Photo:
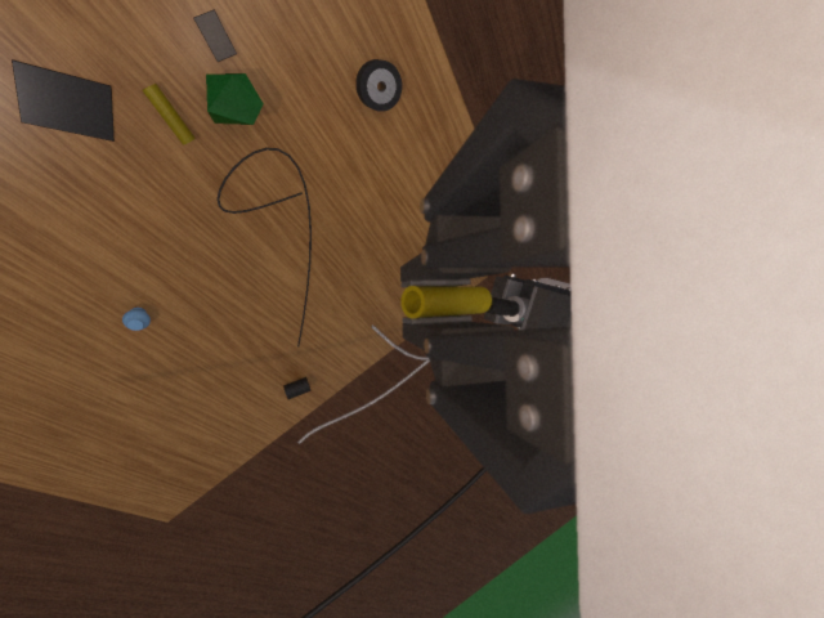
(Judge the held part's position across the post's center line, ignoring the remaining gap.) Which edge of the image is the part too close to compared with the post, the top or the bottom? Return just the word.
top

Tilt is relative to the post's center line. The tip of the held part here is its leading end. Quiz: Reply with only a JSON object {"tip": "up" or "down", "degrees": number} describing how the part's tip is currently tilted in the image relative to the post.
{"tip": "up", "degrees": 6}

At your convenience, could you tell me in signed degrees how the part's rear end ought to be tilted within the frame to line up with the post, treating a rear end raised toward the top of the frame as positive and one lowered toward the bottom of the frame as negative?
+6°

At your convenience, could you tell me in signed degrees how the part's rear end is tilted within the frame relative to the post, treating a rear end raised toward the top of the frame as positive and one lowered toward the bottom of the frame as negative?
-6°
